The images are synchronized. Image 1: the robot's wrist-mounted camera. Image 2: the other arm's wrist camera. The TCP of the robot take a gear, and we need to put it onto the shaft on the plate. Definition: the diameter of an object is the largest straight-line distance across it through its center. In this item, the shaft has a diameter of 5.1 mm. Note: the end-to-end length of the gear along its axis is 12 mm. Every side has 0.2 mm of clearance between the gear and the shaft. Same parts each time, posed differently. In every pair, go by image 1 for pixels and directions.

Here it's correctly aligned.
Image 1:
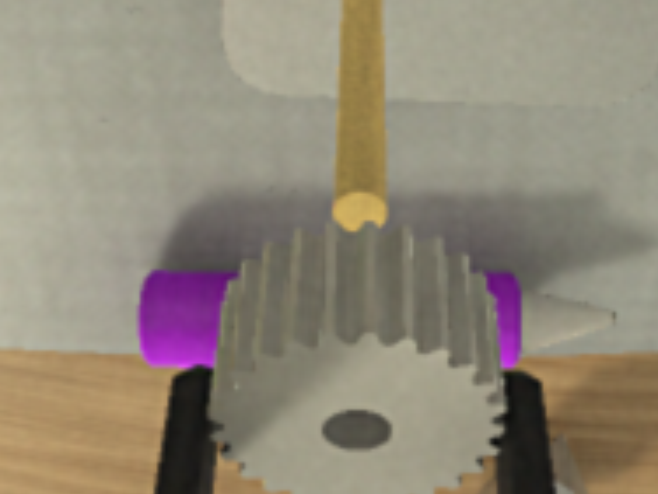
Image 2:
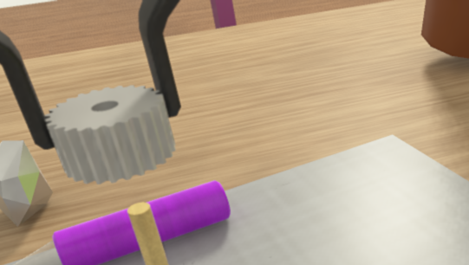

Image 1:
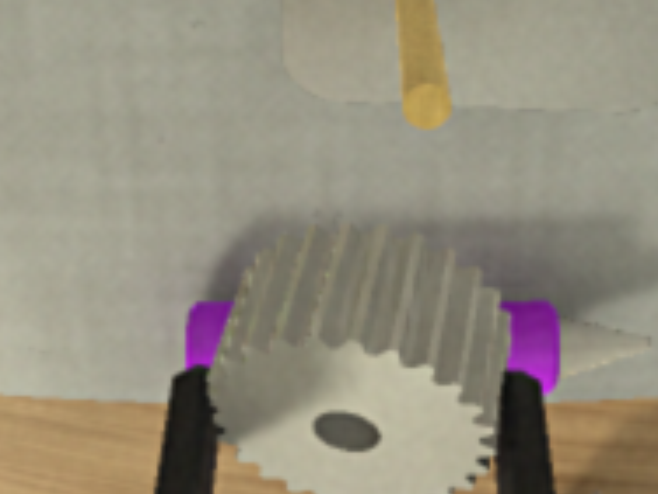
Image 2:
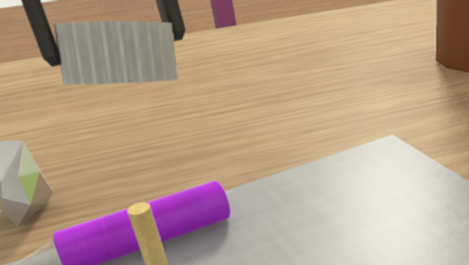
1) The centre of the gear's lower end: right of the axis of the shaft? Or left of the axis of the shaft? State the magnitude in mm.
6 mm left
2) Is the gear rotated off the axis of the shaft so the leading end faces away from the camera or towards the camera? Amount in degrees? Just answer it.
14° towards
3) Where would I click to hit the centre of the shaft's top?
(427, 107)

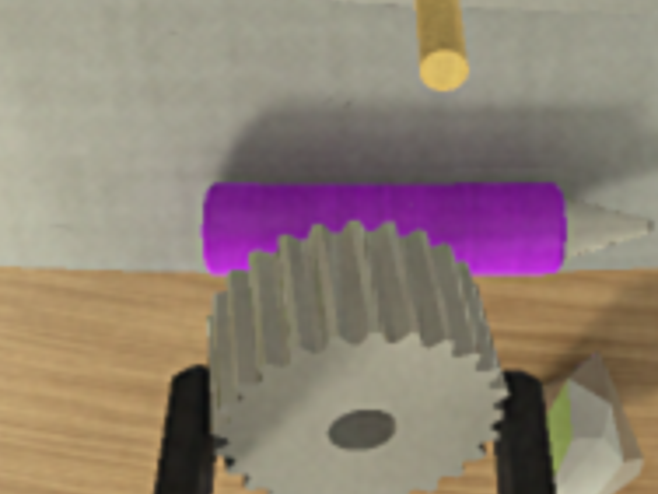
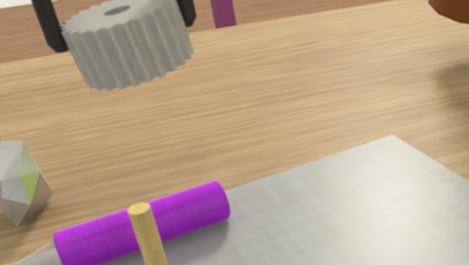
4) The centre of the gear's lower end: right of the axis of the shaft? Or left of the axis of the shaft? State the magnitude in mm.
10 mm left
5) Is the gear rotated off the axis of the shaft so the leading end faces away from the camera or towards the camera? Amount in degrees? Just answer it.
1° towards
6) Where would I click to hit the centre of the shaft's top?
(444, 70)
